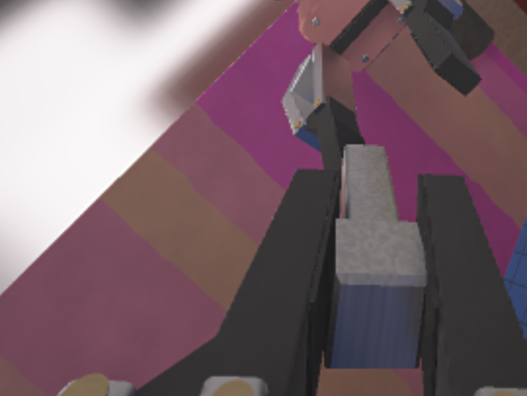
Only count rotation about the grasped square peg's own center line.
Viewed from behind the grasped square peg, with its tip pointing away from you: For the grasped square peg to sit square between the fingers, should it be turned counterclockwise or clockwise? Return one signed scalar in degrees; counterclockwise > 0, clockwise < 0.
4.7
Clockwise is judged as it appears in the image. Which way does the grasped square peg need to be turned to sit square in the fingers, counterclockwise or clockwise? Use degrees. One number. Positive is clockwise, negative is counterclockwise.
-4.7
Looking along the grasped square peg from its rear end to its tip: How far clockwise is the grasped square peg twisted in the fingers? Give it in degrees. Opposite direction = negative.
4.7
